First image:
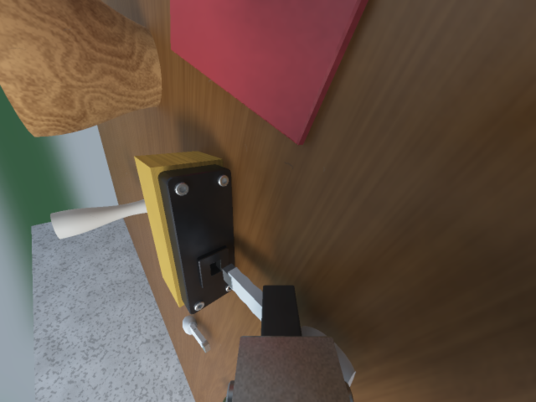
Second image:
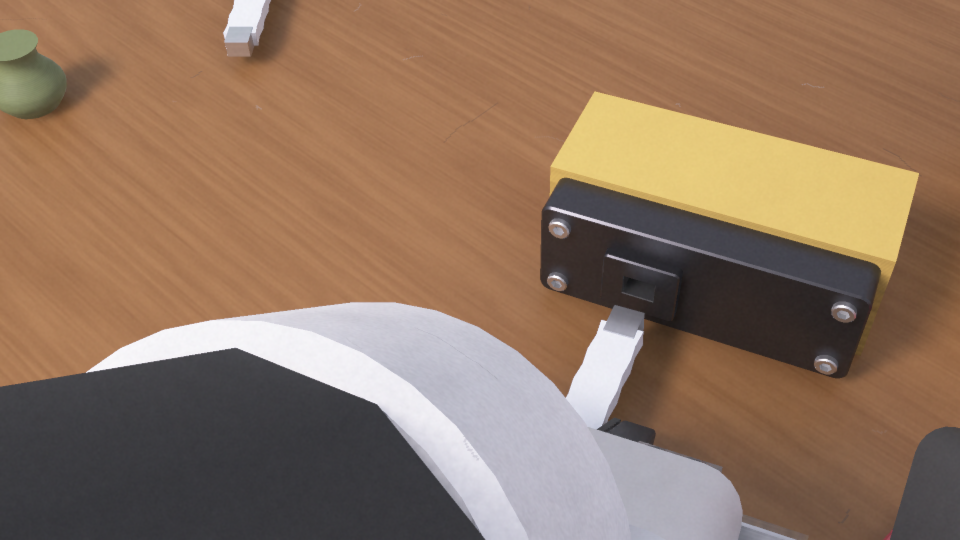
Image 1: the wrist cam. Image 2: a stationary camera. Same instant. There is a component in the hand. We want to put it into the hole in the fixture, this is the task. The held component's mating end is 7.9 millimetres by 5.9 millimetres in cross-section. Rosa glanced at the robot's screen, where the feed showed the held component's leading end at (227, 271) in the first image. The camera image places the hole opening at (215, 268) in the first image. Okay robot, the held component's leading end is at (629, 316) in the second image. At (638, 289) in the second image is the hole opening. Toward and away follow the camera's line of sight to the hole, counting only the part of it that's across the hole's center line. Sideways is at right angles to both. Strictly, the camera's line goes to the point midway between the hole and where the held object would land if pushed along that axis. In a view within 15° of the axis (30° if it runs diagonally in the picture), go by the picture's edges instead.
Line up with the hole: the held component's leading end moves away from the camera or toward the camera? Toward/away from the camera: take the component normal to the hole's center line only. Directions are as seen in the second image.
toward
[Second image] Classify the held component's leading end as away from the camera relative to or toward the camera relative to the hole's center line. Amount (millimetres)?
away, 3.4 mm
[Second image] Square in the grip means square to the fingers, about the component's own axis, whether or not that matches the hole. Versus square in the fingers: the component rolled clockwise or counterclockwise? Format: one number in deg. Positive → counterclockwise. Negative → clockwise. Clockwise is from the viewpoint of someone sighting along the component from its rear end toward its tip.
0
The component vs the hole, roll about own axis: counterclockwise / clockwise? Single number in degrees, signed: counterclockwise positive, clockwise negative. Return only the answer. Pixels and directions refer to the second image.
3
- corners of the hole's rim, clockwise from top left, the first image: (210, 264), (220, 259), (221, 271), (211, 276)
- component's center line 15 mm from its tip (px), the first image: (243, 288)
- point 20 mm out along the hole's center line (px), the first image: (236, 290)
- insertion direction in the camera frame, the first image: [-0.68, -0.31, 0.67]
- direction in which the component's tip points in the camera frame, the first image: [-0.68, -0.31, 0.67]
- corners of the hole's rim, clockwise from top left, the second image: (623, 276), (654, 285), (652, 301), (622, 292)
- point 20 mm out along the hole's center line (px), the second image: (611, 347)
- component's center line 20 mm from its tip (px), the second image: (602, 375)
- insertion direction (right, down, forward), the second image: [0.41, -0.68, 0.61]
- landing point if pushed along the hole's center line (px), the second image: (637, 298)
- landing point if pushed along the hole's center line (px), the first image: (221, 265)
